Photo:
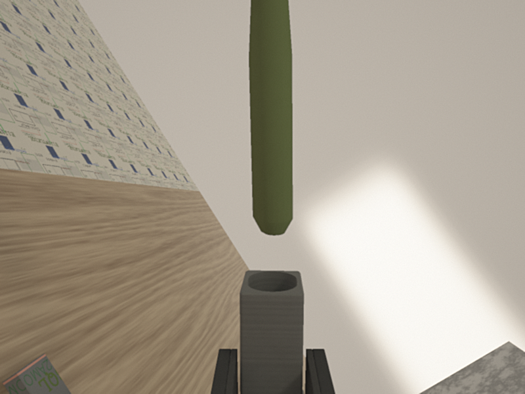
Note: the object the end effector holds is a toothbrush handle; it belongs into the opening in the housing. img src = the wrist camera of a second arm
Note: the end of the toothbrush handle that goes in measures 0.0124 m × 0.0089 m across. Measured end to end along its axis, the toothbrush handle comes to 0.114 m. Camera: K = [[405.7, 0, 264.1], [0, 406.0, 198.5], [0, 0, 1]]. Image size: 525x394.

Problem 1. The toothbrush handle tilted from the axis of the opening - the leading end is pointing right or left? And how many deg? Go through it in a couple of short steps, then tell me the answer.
Leading end at (272, 231)
50 mm back along its center line: (269, 30)
If it were straight, that would be at (273, 34)
The difference has a component of 4.1 px left
At about 4.09 px/mm, that's 4.1 / 4.09 = 1.0 mm
Its rear end leans asin(1.0 / 50) = 1° that way, so its leading end points right
=> Right, 1 degree
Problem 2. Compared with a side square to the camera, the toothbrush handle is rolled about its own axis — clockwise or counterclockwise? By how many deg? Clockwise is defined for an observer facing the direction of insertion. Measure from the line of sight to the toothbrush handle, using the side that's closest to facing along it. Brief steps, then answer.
Across its leading end, its midline runs from (263, 233) to (281, 230)
Square to the camera, that would run from (262, 231) to (282, 231)
So it's rolled about 28° counterclockwise
=> Counterclockwise, 28 degrees
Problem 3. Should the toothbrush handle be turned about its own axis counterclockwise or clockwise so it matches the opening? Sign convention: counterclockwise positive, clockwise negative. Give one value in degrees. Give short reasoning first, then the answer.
Across its leading end, its midline runs from (263, 233) to (281, 230)
Matched to the opening, that would run from (262, 231) to (282, 231)
So it's rolled about 29° counterclockwise
=> -29
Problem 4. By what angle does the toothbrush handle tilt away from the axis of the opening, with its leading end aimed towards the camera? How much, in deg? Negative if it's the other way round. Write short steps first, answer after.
If it were straight, the toothbrush handle would be seen about 78° from end-on
It's seen about 73° from end-on
Its rear end leans 78 - 73 = 5° towards the camera, so its leading end points away from the camera
=> -5
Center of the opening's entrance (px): (272, 280)
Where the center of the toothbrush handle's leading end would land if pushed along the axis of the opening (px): (272, 280)
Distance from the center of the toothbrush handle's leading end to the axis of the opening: 0.4 mm
